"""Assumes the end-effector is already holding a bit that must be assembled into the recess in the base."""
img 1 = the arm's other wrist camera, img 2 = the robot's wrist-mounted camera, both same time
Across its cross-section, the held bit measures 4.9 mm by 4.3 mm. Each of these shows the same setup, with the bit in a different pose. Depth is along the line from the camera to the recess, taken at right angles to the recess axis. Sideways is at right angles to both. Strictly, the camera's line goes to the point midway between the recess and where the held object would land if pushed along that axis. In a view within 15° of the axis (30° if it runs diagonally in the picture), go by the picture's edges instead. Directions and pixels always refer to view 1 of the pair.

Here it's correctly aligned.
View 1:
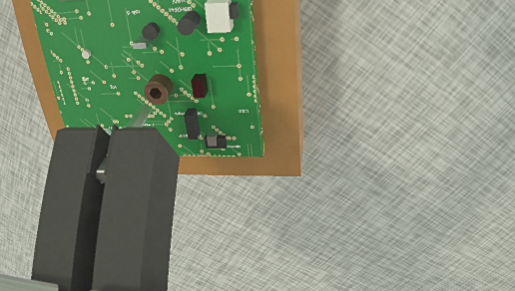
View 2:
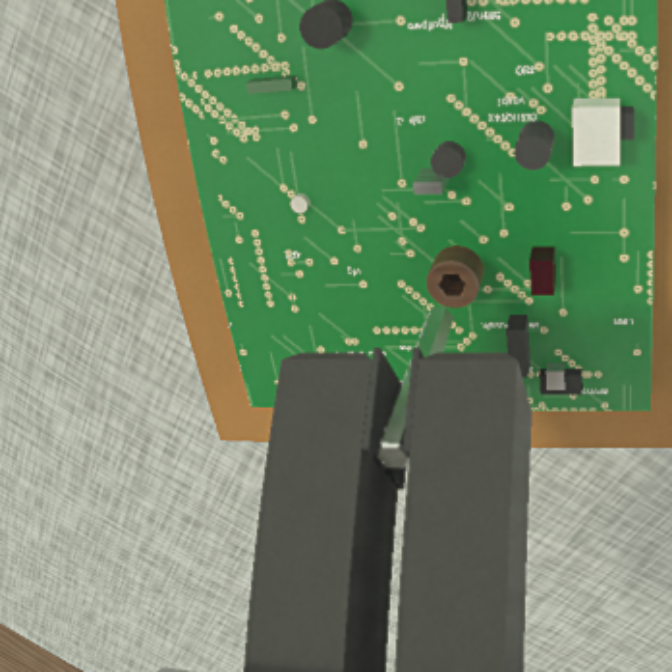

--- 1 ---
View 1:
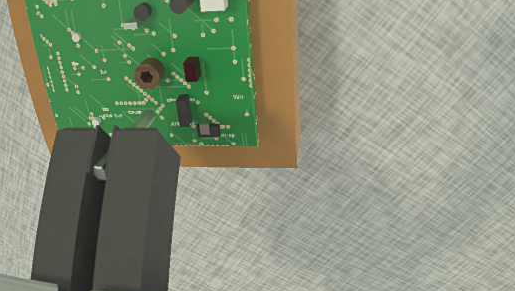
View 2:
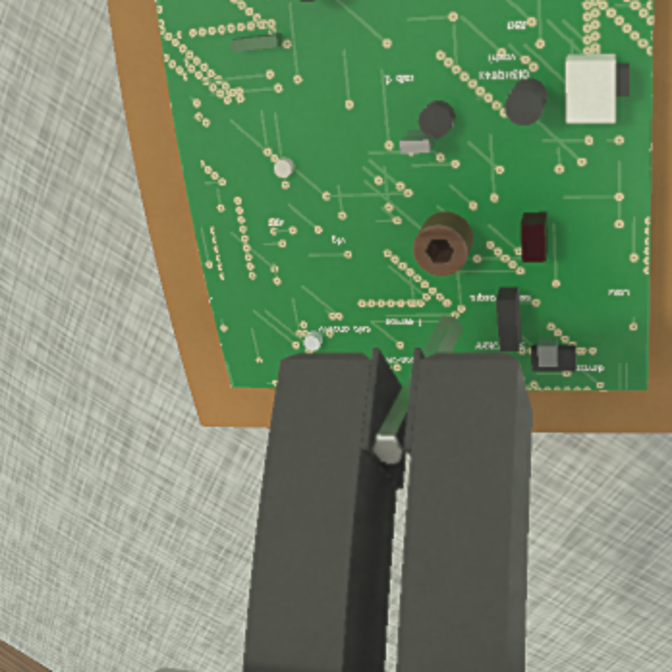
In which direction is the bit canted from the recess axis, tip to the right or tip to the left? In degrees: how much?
4 deg right
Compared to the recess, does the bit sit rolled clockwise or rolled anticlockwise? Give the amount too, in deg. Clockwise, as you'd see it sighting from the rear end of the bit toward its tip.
0 deg
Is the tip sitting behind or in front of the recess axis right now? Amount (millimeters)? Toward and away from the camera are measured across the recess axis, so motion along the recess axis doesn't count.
6.0 mm behind
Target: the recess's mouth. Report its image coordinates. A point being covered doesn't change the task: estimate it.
[145, 77]

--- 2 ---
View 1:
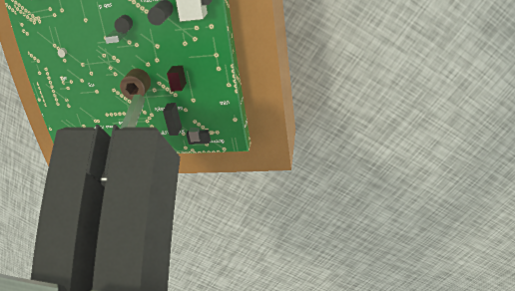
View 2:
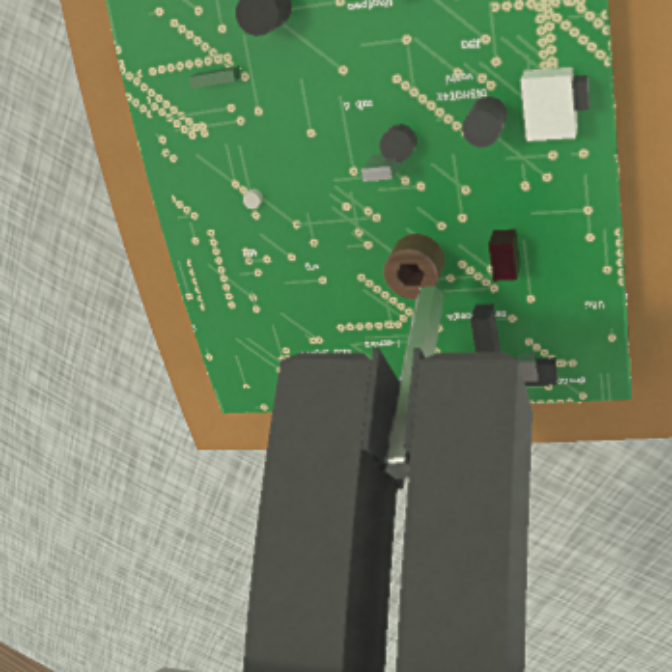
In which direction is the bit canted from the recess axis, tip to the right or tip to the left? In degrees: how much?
9 deg left
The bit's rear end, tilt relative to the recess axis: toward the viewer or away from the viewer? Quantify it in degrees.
6 deg away
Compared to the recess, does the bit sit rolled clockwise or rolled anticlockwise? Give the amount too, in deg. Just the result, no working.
2 deg anticlockwise
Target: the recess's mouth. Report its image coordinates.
[131, 89]

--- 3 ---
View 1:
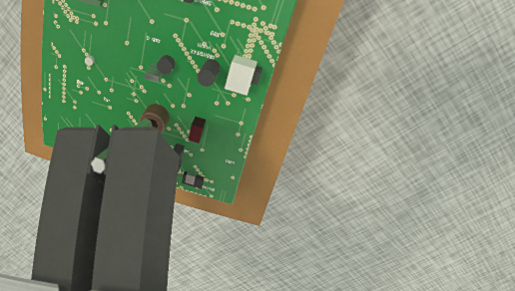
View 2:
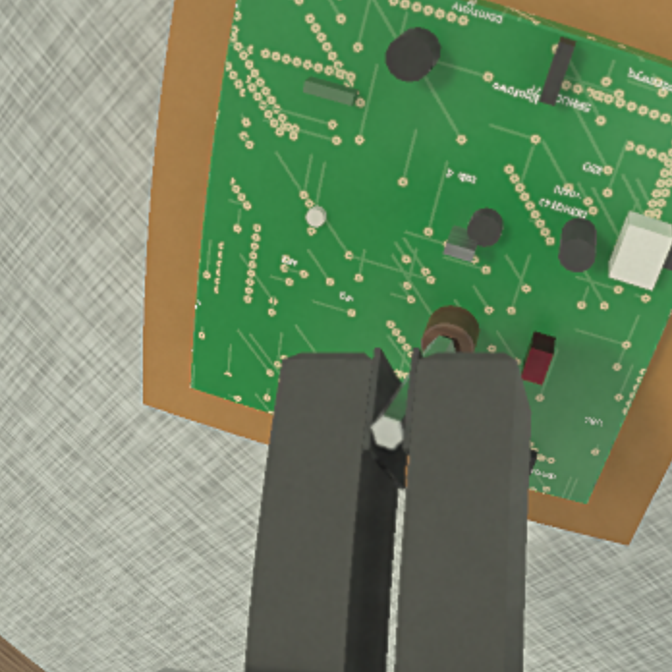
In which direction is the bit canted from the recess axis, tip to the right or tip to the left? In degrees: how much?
9 deg right
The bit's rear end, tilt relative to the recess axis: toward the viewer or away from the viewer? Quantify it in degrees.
12 deg toward
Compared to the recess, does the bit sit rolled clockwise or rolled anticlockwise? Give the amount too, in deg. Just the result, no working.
0 deg
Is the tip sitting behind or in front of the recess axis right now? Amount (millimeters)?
2.1 mm in front
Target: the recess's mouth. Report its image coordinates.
[151, 124]

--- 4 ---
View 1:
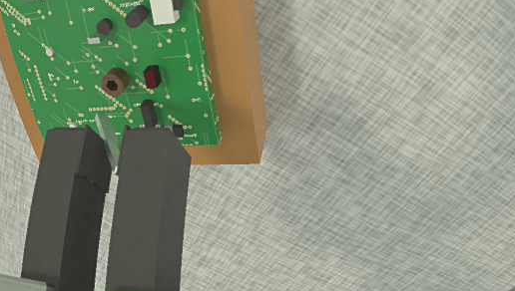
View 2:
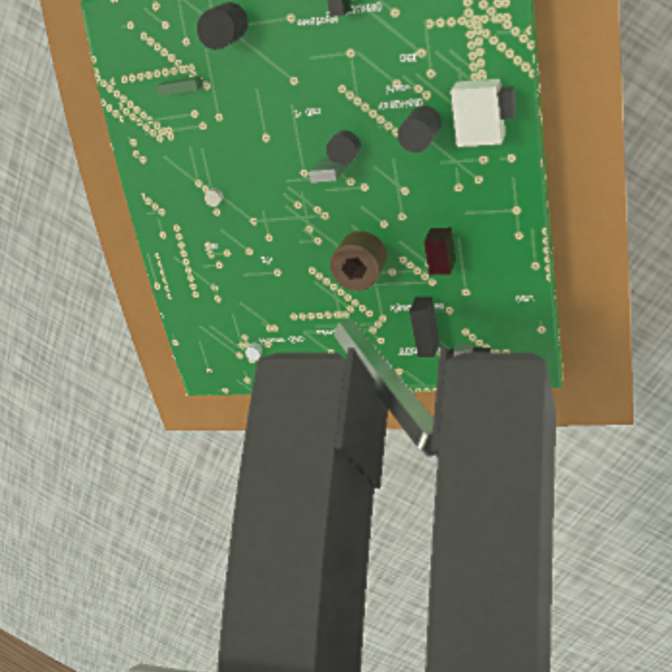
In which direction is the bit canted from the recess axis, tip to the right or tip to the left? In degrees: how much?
22 deg left
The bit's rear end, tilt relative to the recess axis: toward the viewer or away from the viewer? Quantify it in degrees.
28 deg toward
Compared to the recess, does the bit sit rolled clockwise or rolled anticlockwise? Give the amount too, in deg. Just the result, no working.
4 deg clockwise
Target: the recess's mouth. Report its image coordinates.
[111, 86]

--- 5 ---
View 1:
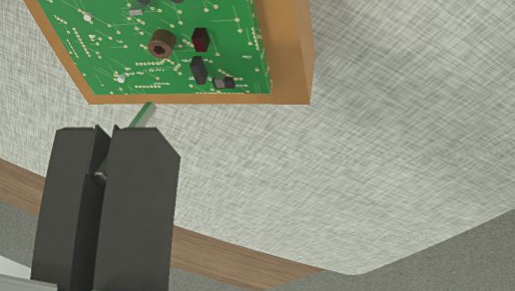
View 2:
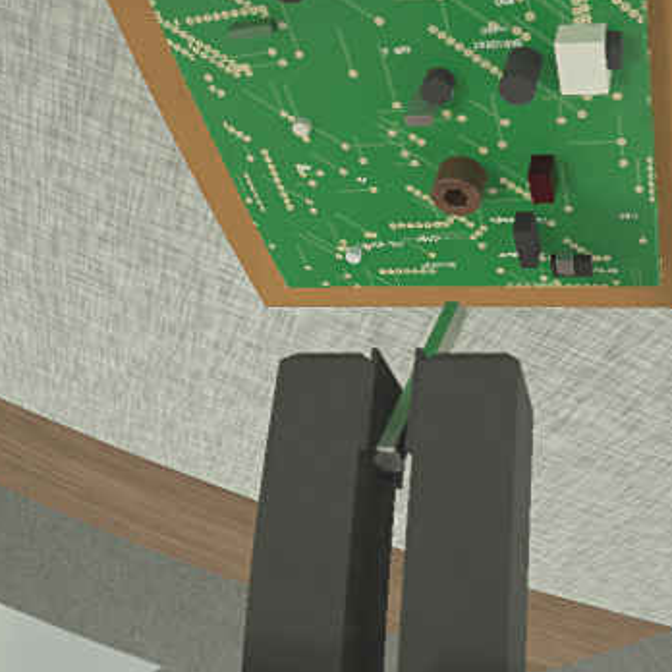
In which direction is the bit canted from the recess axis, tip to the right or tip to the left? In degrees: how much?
11 deg right
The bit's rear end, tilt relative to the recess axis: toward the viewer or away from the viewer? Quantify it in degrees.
15 deg toward
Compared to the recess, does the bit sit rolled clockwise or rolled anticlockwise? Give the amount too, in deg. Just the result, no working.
2 deg clockwise
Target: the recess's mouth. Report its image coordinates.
[159, 50]
